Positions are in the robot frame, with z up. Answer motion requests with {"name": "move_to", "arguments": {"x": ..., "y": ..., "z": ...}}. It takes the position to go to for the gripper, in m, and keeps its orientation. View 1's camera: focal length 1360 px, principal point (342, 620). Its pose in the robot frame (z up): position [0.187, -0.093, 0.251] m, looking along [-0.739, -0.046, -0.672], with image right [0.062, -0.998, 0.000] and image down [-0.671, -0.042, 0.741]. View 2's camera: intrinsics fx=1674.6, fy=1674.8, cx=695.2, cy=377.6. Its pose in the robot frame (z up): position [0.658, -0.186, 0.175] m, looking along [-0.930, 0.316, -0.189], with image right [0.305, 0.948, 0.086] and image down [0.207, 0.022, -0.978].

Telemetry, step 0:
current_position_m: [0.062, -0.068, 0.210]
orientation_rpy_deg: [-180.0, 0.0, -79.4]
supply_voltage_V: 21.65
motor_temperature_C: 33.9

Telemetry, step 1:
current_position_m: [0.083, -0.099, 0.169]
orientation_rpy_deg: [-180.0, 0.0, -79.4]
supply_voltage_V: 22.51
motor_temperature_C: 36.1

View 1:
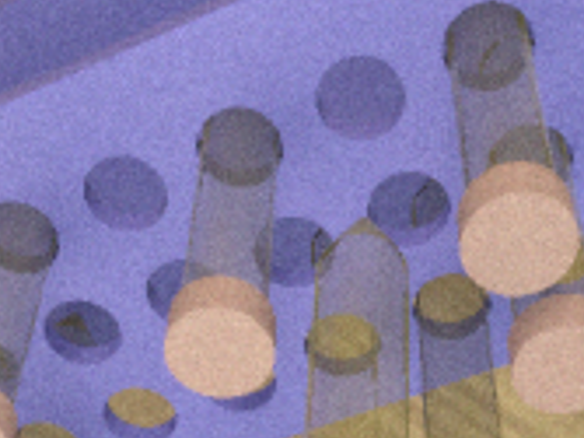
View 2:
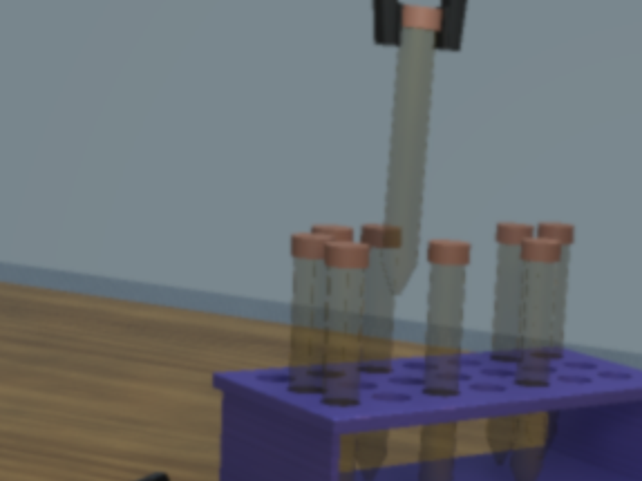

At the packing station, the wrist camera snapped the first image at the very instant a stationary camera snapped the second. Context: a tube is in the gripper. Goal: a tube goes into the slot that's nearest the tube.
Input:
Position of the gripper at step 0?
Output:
[0.062, -0.068, 0.210]
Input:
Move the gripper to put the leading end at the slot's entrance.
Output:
{"name": "move_to", "arguments": {"x": 0.083, "y": -0.099, "z": 0.132}}
